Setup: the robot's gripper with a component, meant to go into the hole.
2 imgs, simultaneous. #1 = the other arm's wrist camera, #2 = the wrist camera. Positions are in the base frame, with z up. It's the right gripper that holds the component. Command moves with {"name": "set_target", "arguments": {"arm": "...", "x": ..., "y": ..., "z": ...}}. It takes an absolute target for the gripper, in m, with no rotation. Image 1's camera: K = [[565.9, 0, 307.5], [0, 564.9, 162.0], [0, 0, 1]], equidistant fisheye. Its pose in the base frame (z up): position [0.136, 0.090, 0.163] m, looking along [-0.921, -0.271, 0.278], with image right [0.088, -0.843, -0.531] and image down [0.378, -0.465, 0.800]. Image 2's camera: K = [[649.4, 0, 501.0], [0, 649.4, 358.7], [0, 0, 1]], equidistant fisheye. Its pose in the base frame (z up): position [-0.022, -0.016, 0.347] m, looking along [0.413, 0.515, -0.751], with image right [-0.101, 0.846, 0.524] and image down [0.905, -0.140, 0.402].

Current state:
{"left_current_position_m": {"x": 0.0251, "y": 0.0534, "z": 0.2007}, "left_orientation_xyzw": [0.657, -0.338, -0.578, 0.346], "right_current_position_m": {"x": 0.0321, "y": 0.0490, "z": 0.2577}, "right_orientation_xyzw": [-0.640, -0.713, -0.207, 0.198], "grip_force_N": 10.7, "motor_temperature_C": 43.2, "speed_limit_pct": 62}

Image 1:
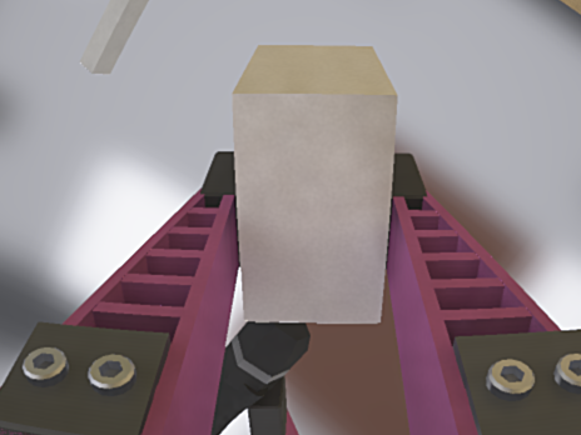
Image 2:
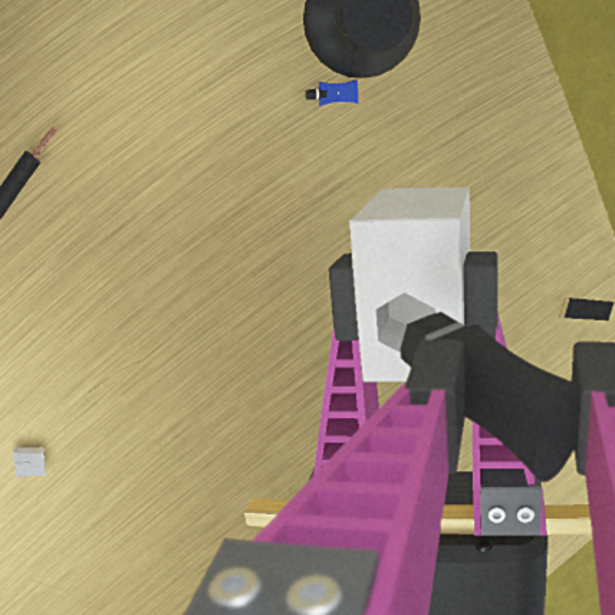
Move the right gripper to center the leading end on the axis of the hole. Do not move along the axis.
{"name": "set_target", "arguments": {"arm": "right", "x": 0.0347, "y": 0.0444, "z": 0.2548}}
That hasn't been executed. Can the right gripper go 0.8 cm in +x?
{"name": "set_target", "arguments": {"arm": "right", "x": 0.0401, "y": 0.0490, "z": 0.2577}}
